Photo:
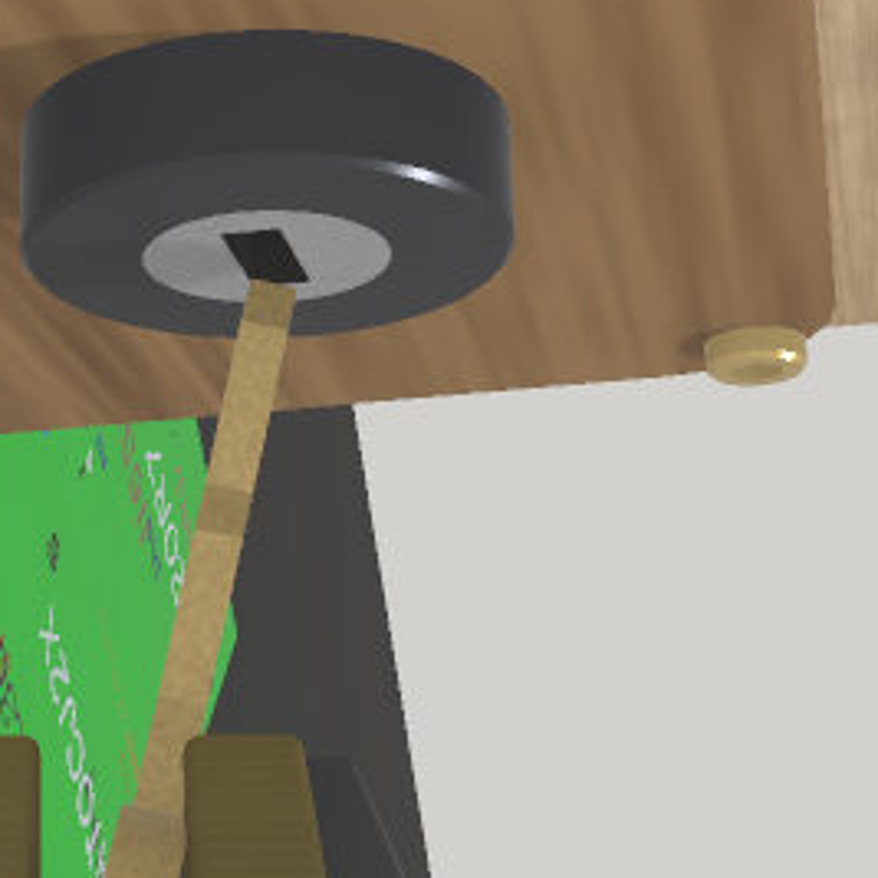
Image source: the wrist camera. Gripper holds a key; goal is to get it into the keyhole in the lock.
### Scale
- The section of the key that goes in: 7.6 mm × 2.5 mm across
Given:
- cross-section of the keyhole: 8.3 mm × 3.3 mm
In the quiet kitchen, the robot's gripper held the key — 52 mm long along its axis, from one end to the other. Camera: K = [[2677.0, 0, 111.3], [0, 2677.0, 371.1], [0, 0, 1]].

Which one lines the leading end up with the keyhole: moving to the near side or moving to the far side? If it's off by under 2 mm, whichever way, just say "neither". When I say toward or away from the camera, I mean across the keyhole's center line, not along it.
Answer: neither

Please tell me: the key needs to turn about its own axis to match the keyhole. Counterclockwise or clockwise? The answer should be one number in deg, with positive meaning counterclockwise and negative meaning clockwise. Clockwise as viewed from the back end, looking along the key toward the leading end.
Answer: 15.7

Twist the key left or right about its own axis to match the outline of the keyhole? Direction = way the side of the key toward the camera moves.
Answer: Left

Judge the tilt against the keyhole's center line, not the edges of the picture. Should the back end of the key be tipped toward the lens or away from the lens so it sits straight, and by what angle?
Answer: Toward the lens, 3.3°

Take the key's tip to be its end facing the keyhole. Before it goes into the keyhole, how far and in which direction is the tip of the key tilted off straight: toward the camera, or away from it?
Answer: 3.3° toward the camera
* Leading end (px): (272, 289)
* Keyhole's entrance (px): (266, 258)
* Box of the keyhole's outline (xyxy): [219, 227, 311, 287]
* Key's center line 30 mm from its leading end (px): (153, 833)
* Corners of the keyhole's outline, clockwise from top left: (219, 233), (279, 227), (311, 281), (253, 287)
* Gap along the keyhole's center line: 1.9 mm
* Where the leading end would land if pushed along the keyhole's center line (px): (272, 257)
